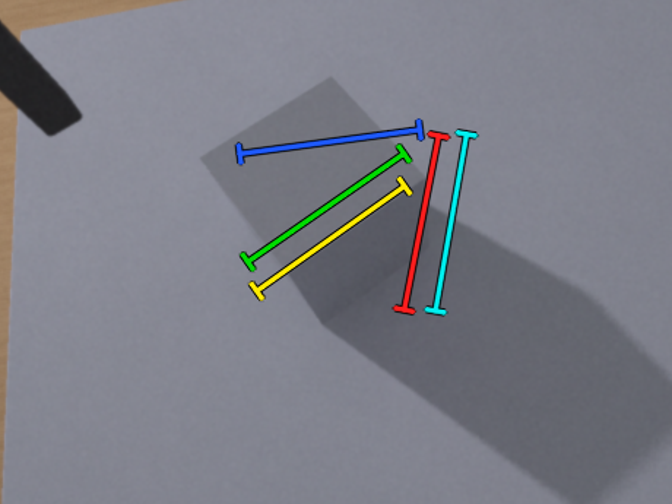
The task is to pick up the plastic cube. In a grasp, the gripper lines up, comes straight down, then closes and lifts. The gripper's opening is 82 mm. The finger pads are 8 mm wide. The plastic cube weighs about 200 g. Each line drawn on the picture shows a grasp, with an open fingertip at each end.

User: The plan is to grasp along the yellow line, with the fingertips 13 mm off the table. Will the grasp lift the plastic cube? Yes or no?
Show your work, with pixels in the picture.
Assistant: Open fingertips: (256, 291) and (404, 186)
Way in: clear.
The fingers overlap it by 48 mm from their tips.
Width at the pads: 60 mm
Once gripped, the pads press on it head-on.
Weight: about 200 g
Center of mass: (326, 207), 4 mm horizontally from the middle of where it's gripped
The pads can hold that.
Answer: Yes
